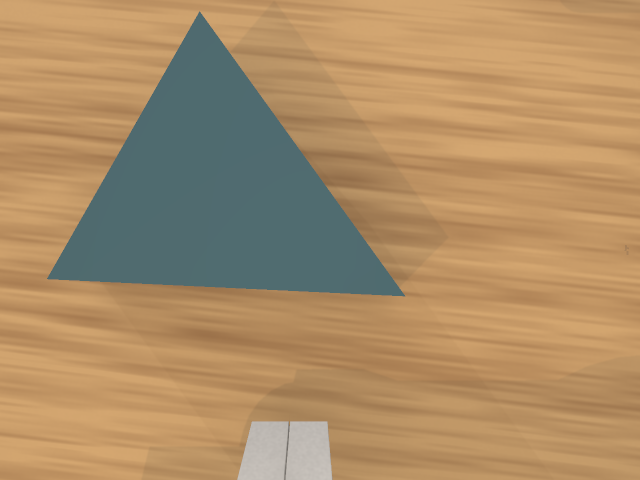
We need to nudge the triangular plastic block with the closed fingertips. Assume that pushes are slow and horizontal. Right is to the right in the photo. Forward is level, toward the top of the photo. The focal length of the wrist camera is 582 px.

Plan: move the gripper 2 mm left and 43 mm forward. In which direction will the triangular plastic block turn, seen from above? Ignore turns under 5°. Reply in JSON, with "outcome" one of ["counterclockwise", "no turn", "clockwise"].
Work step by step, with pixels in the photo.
The push goes from (291, 450) to (283, 242).
In the photo, it goes mostly up.
The center of mass is at (228, 202).
The push's line passes right of the center of mass.
Pushing up, right of the center of mass, turns it counterclockwise.
Answer: {"outcome": "counterclockwise"}

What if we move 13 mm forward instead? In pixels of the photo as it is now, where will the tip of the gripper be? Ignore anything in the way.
(291, 385)
